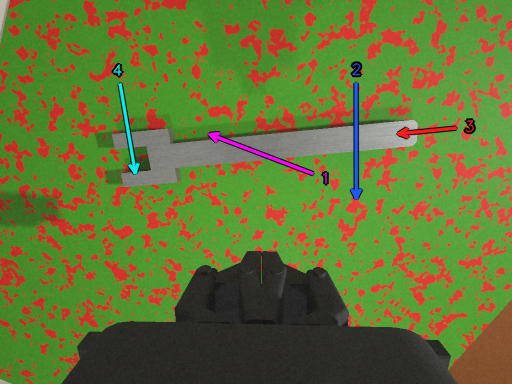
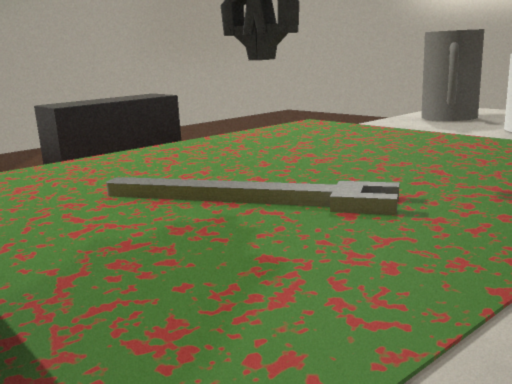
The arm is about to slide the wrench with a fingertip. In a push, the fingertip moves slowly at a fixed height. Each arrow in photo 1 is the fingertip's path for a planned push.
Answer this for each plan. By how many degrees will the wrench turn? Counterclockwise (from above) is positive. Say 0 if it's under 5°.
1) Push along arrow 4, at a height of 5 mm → 18
